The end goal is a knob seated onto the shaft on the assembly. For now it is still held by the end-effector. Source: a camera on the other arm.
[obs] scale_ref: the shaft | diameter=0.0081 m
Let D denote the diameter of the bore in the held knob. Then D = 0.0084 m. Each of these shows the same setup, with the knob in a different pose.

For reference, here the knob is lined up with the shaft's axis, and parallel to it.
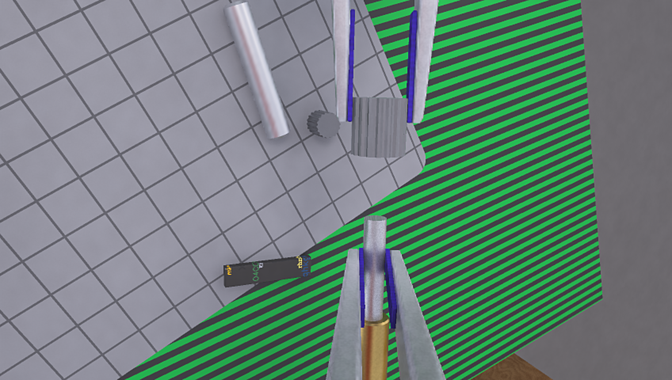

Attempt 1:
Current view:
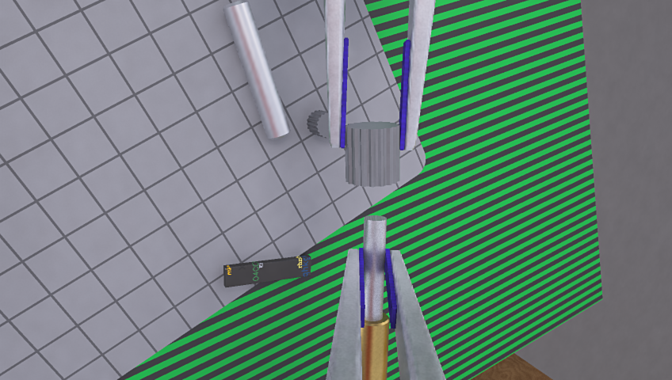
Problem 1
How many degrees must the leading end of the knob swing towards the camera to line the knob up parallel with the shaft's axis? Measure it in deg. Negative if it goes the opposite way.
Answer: 4.1
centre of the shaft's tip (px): (375, 218)
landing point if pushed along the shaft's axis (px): (371, 217)

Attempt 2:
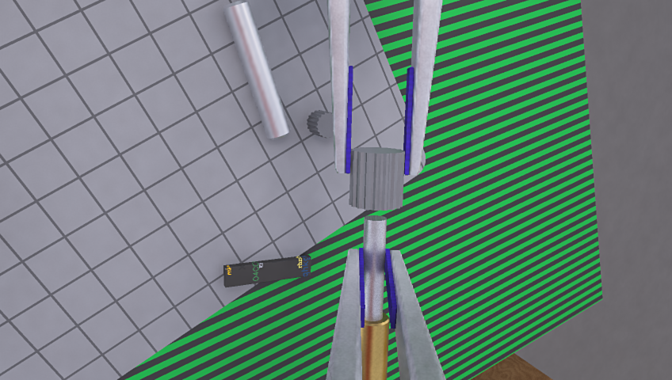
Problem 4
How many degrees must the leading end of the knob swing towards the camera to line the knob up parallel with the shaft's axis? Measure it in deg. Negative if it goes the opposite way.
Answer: 0.0
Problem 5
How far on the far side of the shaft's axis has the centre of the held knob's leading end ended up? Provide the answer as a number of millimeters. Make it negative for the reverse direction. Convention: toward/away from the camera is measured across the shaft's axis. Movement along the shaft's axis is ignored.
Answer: 0.0
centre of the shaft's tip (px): (375, 218)
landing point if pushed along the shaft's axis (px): (375, 218)

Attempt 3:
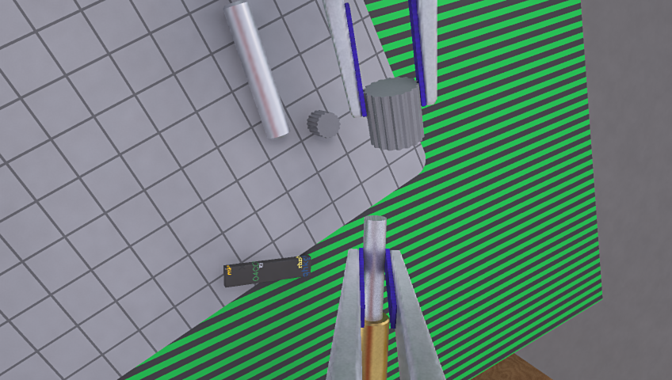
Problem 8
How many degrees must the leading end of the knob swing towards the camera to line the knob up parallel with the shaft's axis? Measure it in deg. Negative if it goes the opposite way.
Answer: 19.8
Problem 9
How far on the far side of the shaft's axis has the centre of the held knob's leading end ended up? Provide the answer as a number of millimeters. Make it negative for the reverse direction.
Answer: 5.0
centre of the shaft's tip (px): (375, 218)
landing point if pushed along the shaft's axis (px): (393, 215)

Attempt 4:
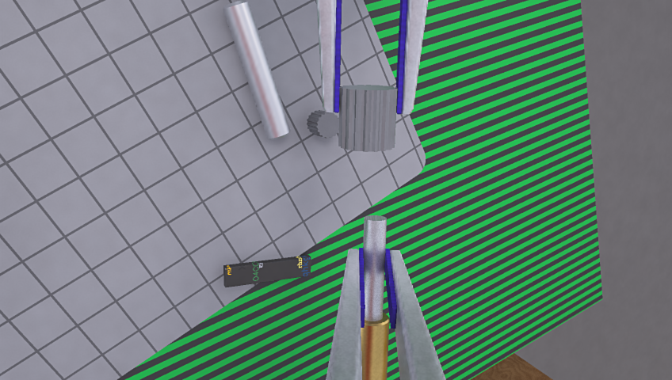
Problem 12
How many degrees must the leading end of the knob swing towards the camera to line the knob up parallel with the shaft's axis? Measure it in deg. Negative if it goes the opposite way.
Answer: 5.5
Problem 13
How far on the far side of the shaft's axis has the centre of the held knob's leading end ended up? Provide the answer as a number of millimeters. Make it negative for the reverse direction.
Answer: -5.8
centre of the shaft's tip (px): (375, 218)
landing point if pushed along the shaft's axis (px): (363, 221)

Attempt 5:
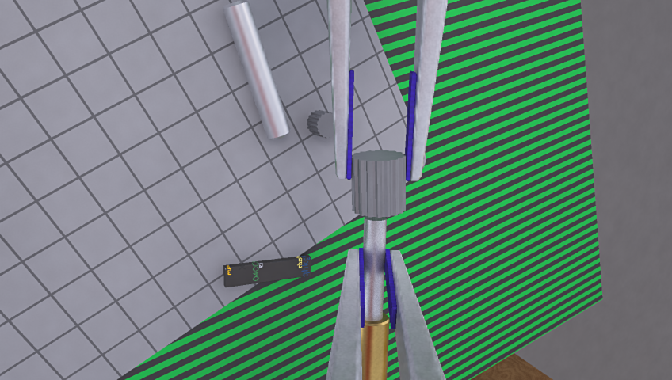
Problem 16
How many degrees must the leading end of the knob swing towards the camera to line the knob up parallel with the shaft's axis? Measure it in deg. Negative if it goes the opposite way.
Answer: 4.5
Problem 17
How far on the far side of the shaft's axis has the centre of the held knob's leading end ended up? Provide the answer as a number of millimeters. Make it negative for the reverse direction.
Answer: -0.7
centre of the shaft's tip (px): (375, 218)
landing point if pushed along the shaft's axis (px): (378, 218)

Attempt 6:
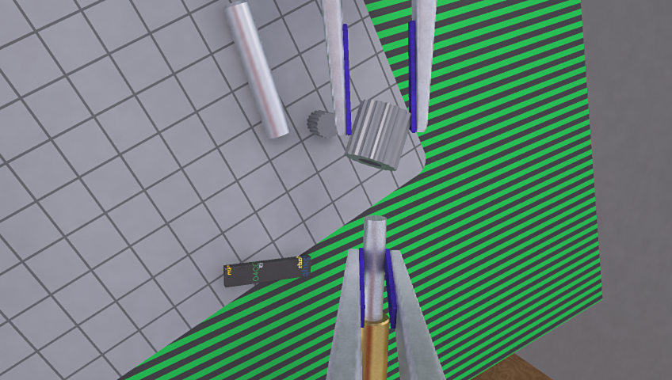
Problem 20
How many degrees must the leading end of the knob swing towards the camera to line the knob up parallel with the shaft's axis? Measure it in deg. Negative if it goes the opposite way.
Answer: -16.6
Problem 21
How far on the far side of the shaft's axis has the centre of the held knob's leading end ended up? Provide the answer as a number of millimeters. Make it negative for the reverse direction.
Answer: -2.8
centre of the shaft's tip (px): (375, 218)
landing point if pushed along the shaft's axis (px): (368, 219)
